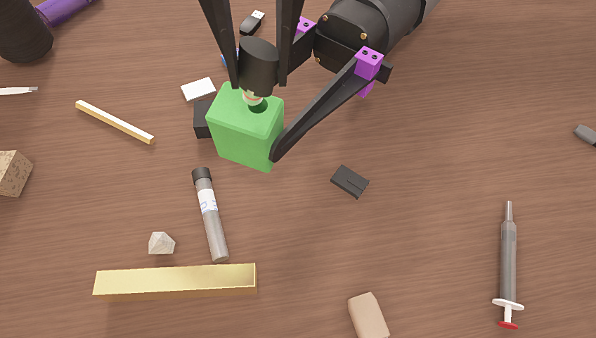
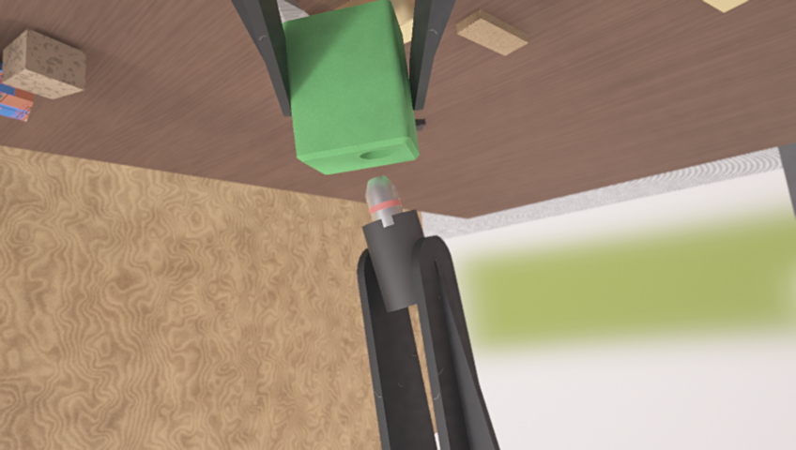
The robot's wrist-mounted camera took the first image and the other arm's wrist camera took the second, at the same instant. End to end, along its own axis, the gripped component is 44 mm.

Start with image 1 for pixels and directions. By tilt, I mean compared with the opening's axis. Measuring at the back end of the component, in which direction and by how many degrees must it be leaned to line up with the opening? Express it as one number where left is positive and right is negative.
+9°

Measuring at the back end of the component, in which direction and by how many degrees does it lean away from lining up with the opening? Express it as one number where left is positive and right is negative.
-9°

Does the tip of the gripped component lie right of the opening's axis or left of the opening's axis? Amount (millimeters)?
2.9 mm left

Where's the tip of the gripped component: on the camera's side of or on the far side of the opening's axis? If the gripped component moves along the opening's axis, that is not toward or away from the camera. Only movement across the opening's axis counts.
Camera's side

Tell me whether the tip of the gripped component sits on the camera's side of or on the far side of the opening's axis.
Camera's side

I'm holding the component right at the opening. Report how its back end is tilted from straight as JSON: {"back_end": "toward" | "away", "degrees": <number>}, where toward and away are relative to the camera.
{"back_end": "toward", "degrees": 4}

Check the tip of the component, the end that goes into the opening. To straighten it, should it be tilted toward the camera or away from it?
Toward the camera
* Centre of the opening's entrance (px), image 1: [257, 105]
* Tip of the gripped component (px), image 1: [252, 100]
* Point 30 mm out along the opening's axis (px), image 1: [254, 70]
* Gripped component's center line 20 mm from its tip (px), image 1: [255, 79]
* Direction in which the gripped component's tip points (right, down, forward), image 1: [-0.20, 0.35, 0.92]
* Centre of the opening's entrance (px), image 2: [376, 154]
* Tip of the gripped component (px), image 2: [376, 179]
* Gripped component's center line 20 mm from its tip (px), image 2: [393, 234]
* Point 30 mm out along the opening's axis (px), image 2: [388, 243]
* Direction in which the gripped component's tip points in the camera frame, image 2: [-0.29, -0.95, 0.12]
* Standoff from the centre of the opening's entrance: 7.7 mm
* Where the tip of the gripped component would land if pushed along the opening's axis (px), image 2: [373, 157]
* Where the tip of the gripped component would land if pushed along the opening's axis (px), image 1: [253, 108]

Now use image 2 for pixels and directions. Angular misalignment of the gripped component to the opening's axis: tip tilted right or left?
Left

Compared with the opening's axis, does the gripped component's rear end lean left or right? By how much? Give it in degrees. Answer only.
9° right

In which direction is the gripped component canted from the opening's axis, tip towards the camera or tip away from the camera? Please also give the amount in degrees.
2° away
